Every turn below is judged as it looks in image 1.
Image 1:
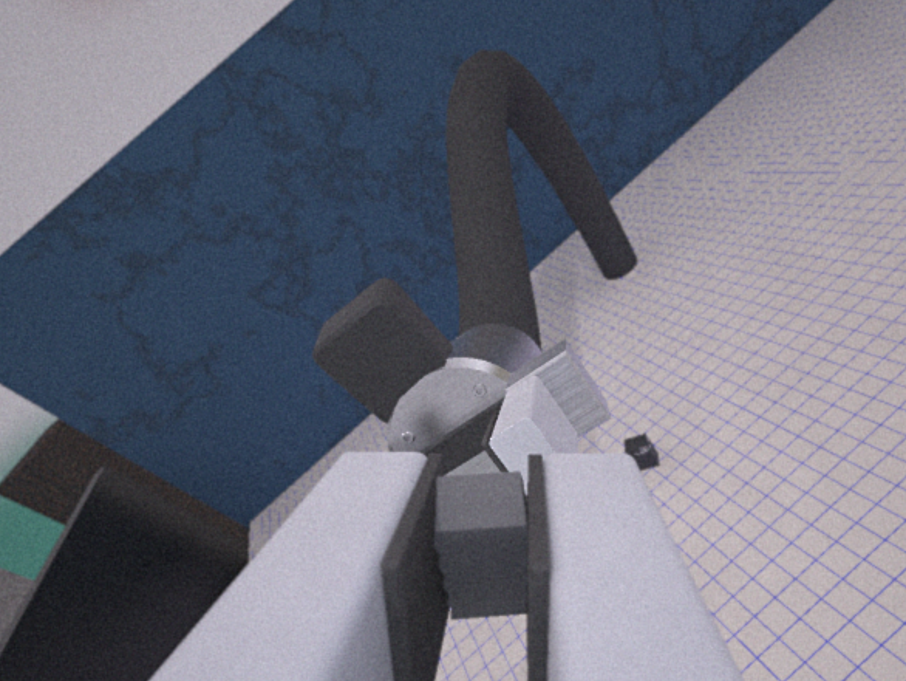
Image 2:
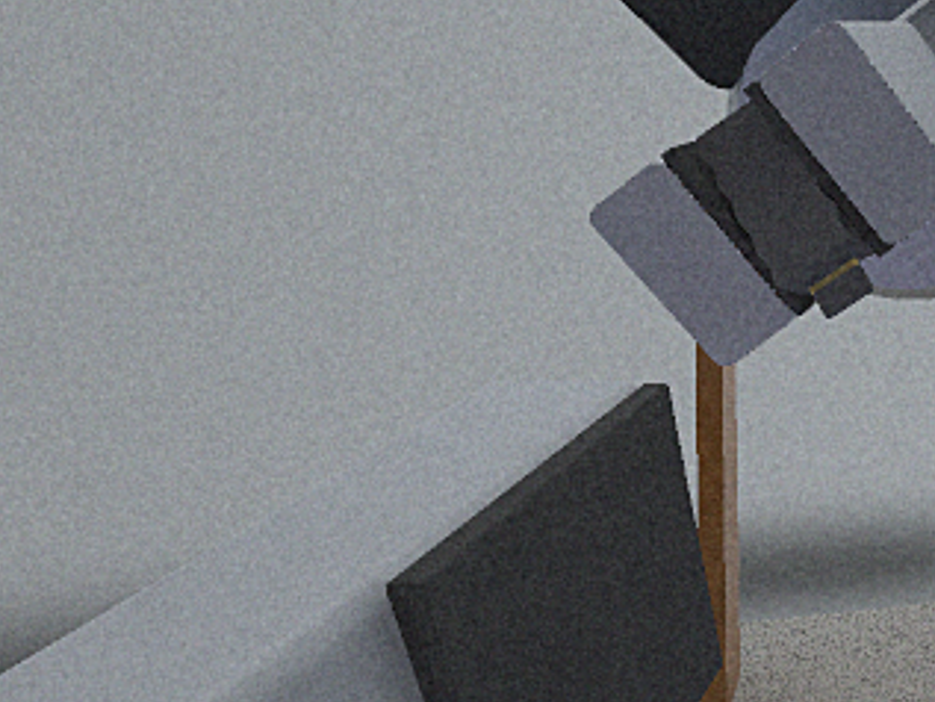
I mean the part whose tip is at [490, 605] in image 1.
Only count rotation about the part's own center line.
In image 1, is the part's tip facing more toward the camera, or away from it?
away
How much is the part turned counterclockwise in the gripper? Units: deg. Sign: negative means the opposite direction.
6
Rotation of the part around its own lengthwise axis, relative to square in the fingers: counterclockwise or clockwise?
counterclockwise
